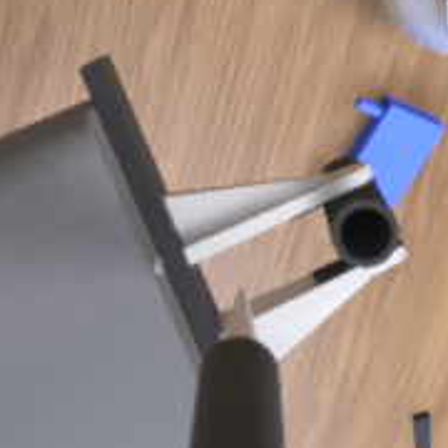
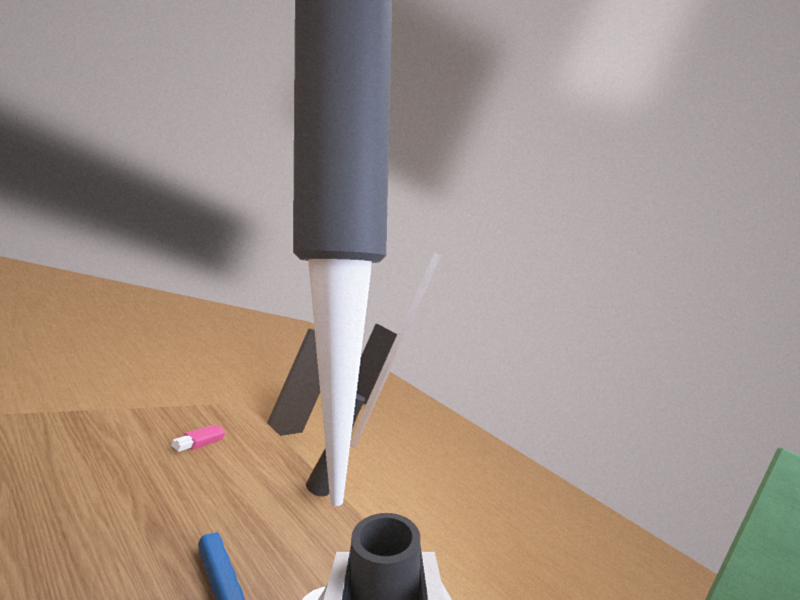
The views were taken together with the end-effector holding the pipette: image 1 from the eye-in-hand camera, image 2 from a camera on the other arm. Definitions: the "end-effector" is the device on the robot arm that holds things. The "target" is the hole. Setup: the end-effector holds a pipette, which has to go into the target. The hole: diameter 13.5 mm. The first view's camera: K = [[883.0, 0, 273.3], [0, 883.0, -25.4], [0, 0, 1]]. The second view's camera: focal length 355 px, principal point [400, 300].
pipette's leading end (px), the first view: [241, 293]
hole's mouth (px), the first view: [365, 234]
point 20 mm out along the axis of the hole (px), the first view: [375, 259]
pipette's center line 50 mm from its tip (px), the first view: [238, 404]
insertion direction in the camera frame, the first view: [-0.02, -0.01, 1.00]
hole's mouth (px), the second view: [386, 535]
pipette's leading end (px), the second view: [336, 502]
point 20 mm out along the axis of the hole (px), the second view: [387, 459]
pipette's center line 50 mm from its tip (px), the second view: [341, 190]
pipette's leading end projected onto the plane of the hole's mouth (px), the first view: [243, 251]

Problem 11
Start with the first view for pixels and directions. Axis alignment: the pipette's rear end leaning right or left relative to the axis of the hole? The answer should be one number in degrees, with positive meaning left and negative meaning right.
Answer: -1

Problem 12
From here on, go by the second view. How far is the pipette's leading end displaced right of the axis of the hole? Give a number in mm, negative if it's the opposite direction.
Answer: -10

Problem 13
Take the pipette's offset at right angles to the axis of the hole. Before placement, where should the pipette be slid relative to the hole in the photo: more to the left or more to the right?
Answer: It should be slid more to the right.
